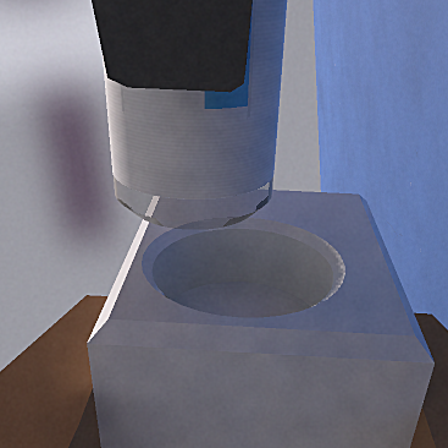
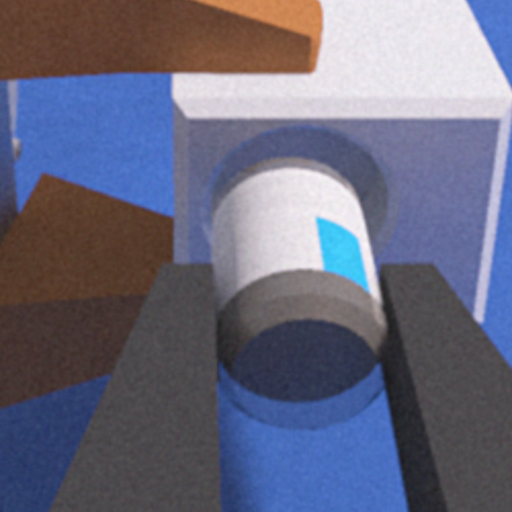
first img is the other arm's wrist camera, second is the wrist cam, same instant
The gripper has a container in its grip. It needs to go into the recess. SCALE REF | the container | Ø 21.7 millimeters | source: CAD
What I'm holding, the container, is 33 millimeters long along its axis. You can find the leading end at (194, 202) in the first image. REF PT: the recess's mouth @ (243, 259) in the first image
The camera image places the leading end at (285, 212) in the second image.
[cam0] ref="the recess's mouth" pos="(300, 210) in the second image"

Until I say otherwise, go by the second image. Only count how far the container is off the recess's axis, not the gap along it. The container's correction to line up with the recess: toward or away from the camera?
Away
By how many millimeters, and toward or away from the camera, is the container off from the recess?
7.7 mm toward the camera.
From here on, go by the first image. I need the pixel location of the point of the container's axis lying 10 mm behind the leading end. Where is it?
(193, 131)
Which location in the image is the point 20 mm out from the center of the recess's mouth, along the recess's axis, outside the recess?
(249, 131)
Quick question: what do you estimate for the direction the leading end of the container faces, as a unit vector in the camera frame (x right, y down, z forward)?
[-0.03, 0.85, 0.52]
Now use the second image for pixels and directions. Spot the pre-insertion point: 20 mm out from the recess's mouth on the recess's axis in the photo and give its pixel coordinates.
(312, 293)
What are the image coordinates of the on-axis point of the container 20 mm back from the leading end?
(296, 303)
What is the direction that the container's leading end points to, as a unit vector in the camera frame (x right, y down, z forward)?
[0.00, -0.43, 0.90]
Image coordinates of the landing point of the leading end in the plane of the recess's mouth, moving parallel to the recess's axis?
(280, 171)
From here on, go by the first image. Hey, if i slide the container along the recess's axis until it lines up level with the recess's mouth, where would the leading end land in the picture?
(194, 267)
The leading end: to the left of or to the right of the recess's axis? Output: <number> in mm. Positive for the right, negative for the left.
-7.5
